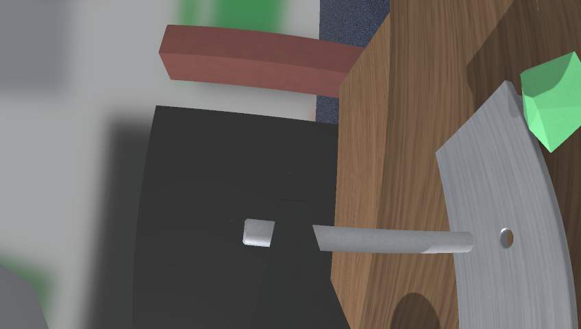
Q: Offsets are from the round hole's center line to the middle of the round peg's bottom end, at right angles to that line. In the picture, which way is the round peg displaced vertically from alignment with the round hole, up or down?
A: Down

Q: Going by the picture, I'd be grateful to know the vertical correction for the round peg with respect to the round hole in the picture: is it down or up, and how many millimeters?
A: Up, 0.7 mm

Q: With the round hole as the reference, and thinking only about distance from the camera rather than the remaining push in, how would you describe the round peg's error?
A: Closer to the camera than the target

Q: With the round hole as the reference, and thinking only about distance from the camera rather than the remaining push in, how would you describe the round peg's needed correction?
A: Further from the camera

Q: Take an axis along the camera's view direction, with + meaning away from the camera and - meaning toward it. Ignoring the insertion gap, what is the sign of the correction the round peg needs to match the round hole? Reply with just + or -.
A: +
